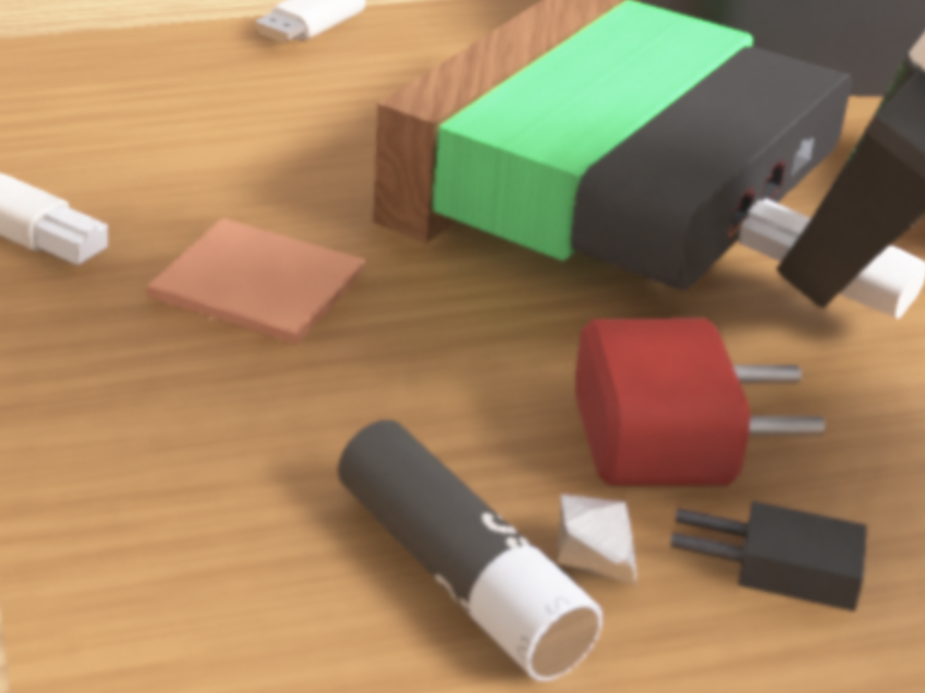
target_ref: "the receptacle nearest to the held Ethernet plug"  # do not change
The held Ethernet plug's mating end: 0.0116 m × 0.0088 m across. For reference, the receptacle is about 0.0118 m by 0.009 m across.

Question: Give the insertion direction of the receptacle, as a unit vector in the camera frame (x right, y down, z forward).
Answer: [-0.78, -0.33, 0.53]
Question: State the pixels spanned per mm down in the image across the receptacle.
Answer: 3.9
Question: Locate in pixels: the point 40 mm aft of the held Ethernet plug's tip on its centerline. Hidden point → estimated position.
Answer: [900, 286]
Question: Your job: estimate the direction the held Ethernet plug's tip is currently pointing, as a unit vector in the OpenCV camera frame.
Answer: [-0.75, -0.40, 0.53]
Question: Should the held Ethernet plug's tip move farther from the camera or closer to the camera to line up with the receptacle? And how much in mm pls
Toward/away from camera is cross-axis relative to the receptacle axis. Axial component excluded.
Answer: closer, 0.7 mm
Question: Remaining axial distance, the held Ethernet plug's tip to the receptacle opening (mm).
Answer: 2.8 mm
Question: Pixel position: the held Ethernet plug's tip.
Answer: [751, 221]
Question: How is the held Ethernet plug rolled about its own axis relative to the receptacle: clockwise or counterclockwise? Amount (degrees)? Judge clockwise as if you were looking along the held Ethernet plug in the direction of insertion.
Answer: counterclockwise, 14°
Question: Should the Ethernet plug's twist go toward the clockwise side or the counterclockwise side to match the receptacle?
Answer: clockwise
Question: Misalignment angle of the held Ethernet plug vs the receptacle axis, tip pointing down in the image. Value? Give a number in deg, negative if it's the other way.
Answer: -4
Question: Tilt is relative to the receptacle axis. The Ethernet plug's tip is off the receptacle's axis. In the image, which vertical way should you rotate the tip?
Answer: Down
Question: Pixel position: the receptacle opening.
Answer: [742, 213]
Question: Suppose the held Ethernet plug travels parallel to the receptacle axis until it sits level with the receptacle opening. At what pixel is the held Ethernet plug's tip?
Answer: [741, 217]
